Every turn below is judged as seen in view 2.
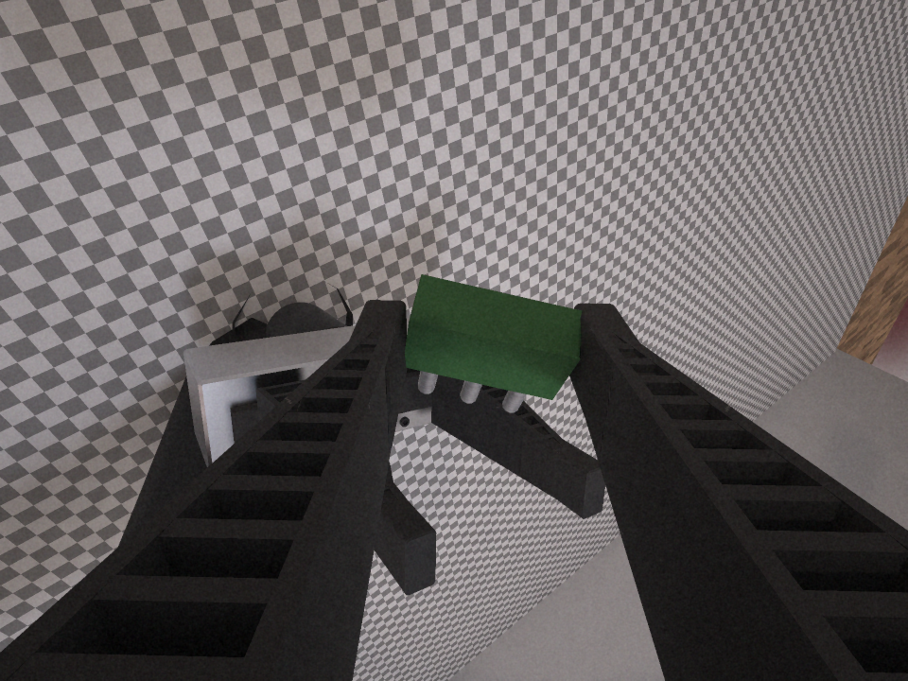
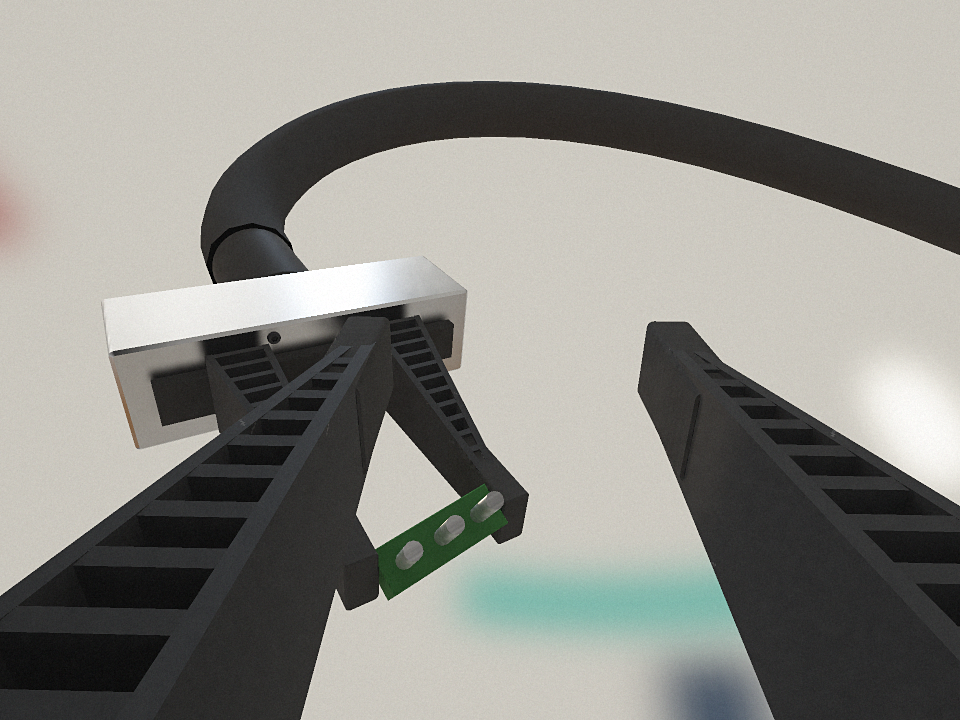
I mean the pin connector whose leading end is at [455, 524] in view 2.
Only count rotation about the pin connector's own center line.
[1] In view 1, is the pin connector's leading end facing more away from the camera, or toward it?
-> away
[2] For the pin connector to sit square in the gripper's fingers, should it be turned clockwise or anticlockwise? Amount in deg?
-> 9 degrees clockwise
